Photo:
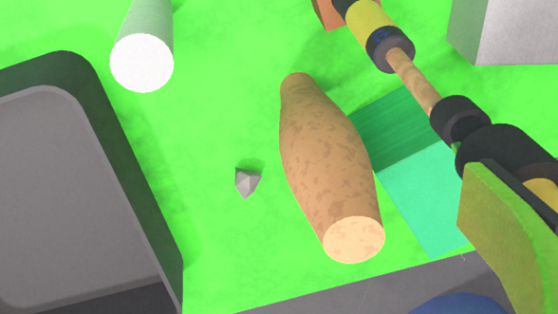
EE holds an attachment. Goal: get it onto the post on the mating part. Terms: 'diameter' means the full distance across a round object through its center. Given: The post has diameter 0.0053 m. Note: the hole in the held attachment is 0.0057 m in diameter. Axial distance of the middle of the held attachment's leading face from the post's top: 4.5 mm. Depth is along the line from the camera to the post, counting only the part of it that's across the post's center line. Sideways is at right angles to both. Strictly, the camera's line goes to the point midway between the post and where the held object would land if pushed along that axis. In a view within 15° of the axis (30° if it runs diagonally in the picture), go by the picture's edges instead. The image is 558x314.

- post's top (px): (438, 110)
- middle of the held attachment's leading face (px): (451, 114)
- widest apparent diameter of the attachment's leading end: 48 px
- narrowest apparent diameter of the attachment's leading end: 38 px
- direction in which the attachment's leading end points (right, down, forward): [0.00, -0.45, 0.89]
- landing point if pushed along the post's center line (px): (444, 105)
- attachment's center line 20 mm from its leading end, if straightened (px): (490, 161)
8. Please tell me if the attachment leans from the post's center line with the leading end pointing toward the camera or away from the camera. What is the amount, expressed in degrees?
away, 1°
